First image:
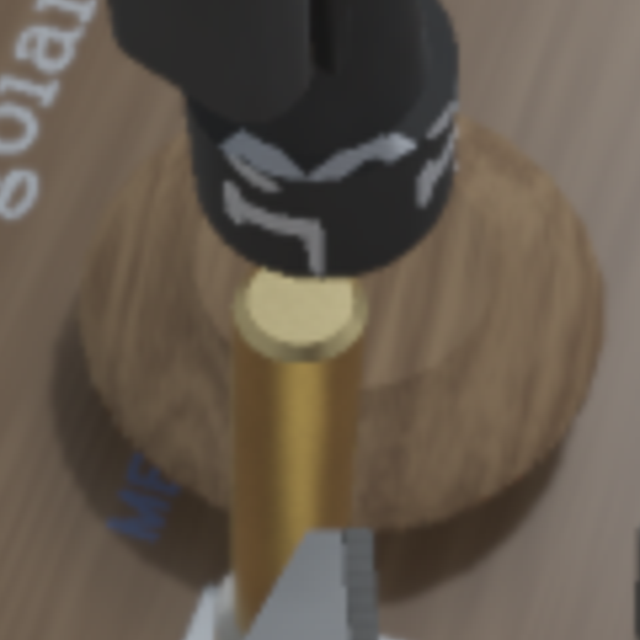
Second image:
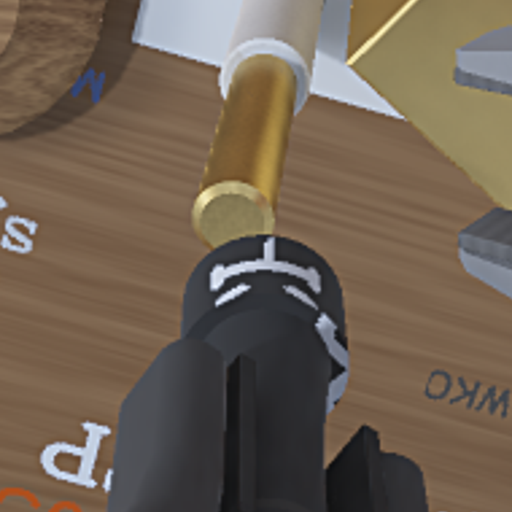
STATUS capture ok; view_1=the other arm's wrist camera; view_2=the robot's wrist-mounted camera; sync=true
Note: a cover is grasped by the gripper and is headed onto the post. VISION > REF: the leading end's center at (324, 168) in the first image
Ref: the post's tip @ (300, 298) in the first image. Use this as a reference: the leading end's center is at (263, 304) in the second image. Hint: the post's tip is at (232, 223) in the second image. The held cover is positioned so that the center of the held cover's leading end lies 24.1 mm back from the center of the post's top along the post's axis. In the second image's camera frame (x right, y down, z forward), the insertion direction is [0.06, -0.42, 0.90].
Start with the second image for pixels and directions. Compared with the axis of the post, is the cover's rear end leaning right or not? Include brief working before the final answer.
Leading end at (263, 304)
30 mm back along its center line: (264, 468)
If it were straight, that would be at (237, 453)
The difference has a component of 29.7 px right
At about 10.95 px/mm, that's 29.7 / 10.95 = 2.7 mm
Its rear end leans asin(2.7 / 30) = 5° that way, so its leading end points left
Final answer: yes

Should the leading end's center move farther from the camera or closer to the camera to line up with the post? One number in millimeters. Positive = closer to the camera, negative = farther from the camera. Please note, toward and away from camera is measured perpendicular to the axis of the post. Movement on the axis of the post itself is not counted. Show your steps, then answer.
The second image: leading end at (263, 304), post at (232, 223)
The first image: leading end at (324, 168), post at (300, 298)
Let g be the gap along the axis, d the offset away from the second image's camera, and s the offset to the right in the second image
s ≈ 5.3 mm
In the second image it looks 7.8 mm out along the axis: 0.42 g + 0.91 d - 0.03 s = 7.8
In the first image it looks 8.6 mm out along the axis: 0.55 g + 0.17 d - 0.82 s = 8.6
Solving: g = 24.3 mm, d = -2.5 mm
Final answer: -2.5

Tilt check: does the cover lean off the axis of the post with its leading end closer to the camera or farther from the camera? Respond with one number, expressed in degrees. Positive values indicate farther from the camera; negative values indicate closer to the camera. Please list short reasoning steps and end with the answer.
If it were straight, the cover would be seen about 27° from end-on
It's seen about 30° from end-on
Its rear end leans 30 - 27 = 3° farther from the camera, so its leading end points closer to the camera
Final answer: -3

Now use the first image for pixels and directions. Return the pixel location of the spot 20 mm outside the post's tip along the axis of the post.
(307, 136)

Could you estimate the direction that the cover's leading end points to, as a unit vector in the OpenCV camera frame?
[0.06, 0.39, 0.92]

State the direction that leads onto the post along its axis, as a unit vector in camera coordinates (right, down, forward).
[0.01, 0.46, 0.89]

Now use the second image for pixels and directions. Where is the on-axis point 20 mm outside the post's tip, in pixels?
(215, 296)

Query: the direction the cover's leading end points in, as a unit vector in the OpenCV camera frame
[-0.02, -0.47, 0.88]

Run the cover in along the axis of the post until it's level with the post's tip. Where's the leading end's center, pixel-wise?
(278, 214)

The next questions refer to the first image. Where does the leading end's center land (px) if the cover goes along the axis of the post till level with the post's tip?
(314, 363)

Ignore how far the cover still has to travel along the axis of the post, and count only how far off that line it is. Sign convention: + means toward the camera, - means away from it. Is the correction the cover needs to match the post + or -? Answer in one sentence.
The correction is -.

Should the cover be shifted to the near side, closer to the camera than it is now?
No
